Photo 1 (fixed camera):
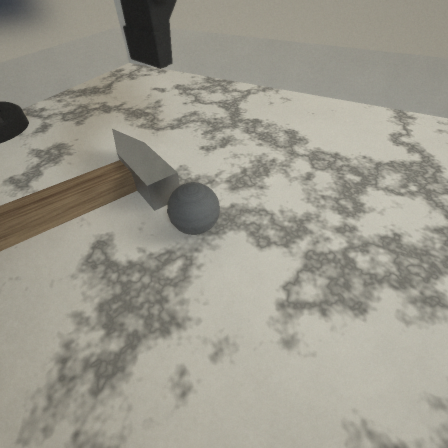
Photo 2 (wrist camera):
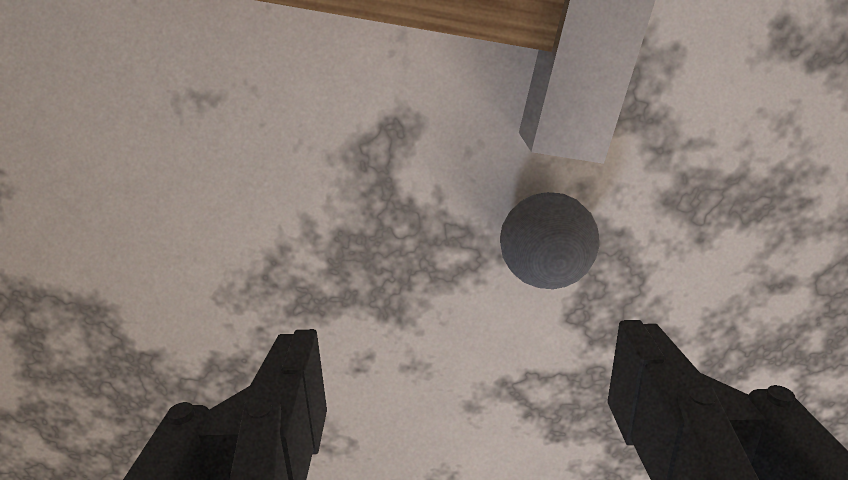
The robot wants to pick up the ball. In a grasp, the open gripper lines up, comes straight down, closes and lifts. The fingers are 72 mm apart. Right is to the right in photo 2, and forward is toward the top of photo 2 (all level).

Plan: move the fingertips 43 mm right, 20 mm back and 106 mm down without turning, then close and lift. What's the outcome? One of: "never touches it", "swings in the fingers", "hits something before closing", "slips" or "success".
success

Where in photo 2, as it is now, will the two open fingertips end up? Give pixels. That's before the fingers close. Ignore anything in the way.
(461, 250) and (626, 245)

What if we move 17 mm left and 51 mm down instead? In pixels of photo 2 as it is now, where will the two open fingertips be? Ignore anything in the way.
(294, 272) and (512, 266)
